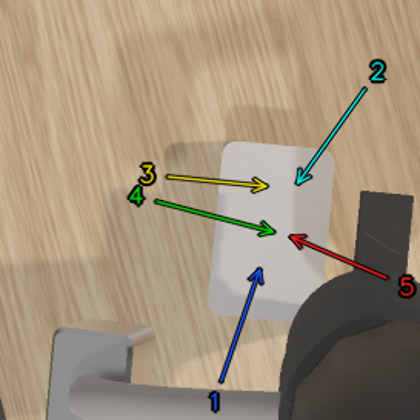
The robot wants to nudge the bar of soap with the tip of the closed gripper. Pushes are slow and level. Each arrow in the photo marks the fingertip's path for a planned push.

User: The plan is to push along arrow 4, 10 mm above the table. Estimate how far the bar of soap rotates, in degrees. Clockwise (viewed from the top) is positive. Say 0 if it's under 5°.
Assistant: 0
